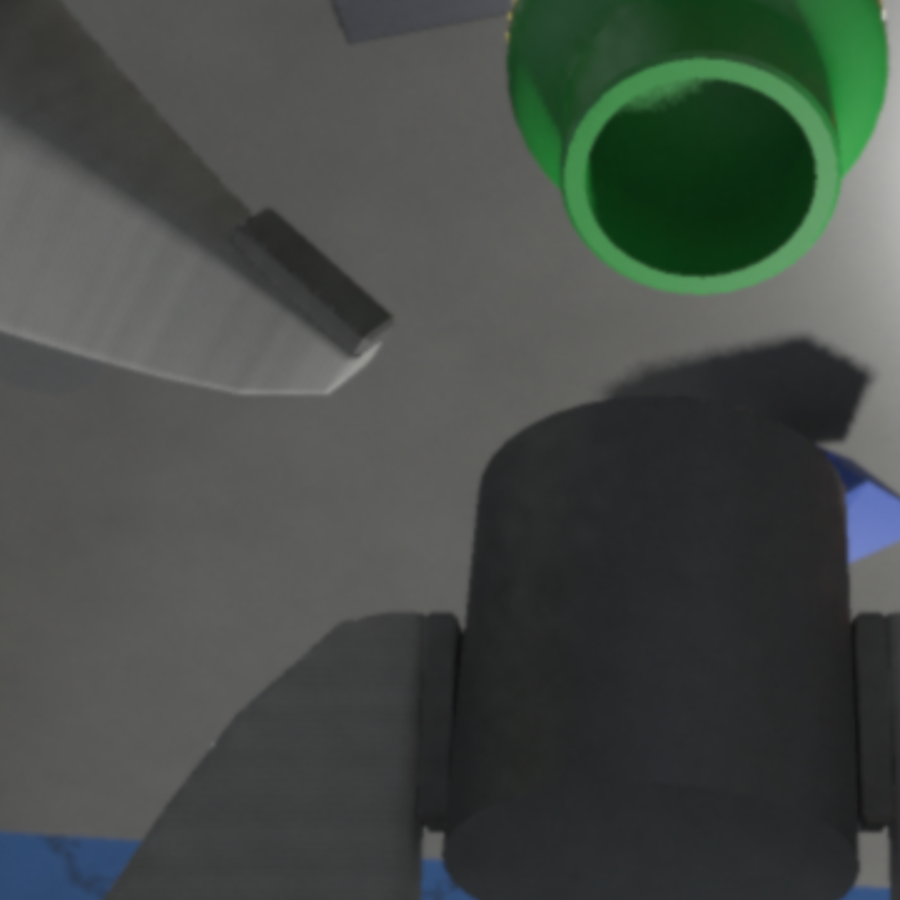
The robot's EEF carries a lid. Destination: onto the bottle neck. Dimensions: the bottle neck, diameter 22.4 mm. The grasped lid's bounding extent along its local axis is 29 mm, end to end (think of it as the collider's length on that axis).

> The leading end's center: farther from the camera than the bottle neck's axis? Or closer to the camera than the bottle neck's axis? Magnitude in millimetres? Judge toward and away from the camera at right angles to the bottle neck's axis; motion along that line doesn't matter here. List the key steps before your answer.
Leading end at (662, 505), bottle neck at (700, 182)
Gap along the axis ≈ 24.0 mm
Pushed straight on, it lands at (661, 306)
Its miss has a component of 122.8 px farther from the camera
Scale that way ≈ 10.2 px/mm
Offset = 122.8 / 10.2 = 12.0 mm
=> Farther, 12.0 mm
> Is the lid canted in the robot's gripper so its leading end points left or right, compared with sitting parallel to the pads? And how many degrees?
Right, 2°
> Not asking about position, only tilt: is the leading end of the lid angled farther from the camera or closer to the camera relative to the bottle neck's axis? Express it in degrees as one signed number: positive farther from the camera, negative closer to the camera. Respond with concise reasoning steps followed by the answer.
If it were straight, the lid would be seen about 44° from end-on
It's seen about 56° from end-on
Its tail end leans 56 - 44 = 12° farther from the camera, so its leading end points closer to the camera
=> -12
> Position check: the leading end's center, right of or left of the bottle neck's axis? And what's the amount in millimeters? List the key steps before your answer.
Leading end at (662, 505), bottle neck at (700, 182)
Gap along the axis ≈ 24.0 mm
Pushed straight on, it lands at (661, 306)
Its miss has a component of 41.2 px left
Scale that way ≈ 12.29 px/mm
Offset = 41.2 / 12.29 = 3.4 mm
=> Left, 3.4 mm
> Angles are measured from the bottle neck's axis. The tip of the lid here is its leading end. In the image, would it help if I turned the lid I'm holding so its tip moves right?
No
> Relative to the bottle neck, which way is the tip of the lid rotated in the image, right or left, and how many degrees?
Right, 2 degrees
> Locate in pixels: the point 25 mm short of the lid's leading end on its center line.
(652, 816)
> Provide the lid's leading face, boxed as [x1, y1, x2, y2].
[479, 392, 846, 599]
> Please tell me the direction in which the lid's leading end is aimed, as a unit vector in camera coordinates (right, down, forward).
[0.03, -0.86, 0.52]
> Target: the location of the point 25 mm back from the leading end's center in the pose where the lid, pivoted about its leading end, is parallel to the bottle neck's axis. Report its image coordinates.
(663, 776)
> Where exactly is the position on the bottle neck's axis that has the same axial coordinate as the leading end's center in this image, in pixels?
(707, 379)
